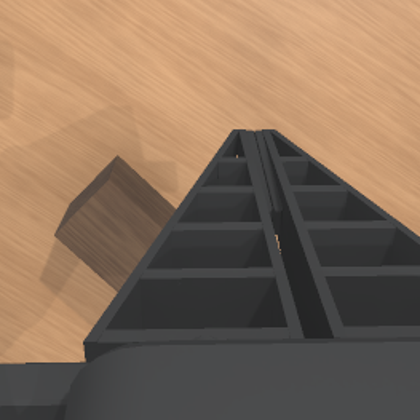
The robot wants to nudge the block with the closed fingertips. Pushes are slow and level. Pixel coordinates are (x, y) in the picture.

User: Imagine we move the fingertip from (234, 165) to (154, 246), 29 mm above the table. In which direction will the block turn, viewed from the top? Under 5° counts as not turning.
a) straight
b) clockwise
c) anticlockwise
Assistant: b
